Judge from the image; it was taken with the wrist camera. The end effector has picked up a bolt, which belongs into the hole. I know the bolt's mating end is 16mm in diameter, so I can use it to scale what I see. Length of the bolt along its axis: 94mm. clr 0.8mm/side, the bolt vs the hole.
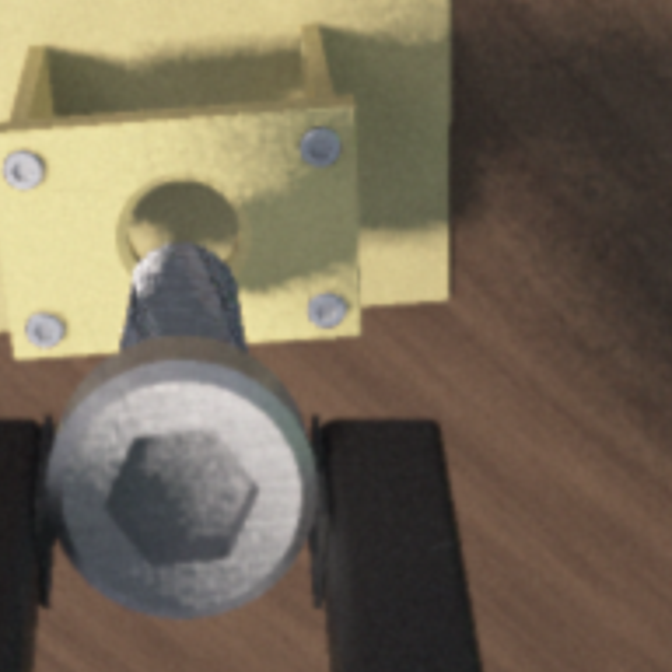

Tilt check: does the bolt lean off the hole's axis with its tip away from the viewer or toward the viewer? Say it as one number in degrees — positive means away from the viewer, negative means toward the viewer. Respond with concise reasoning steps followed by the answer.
Tip at (183, 295)
50 mm back along its center line: (182, 380)
If it were straight, that would be at (184, 470)
The difference has a component of 85.4 px toward the viewer
At about 7.54 px/mm, that's 85.4 / 7.54 = 11.3 mm
Its rear end leans asin(11.3 / 50) = 13° that way, so its tip points away from the viewer
Answer: 13
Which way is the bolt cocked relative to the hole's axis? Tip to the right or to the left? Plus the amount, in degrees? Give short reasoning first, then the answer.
Tip at (183, 295)
50 mm back along its center line: (182, 380)
If it were straight, that would be at (184, 470)
The difference has a component of 1.0 px to the left
At about 8.57 px/mm, that's 1.0 / 8.57 = 0.1 mm
Its rear end leans asin(0.1 / 50) = 0° that way
Answer: 0°
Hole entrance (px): (183, 237)
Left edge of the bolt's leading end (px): (133, 296)
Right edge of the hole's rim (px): (240, 237)
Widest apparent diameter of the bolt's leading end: 101 px
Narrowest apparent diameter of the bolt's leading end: 99 px
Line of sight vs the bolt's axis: 11°
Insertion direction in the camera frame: [0.00, -0.53, 0.85]
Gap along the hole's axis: 21.6 mm
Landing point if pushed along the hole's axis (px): (183, 237)
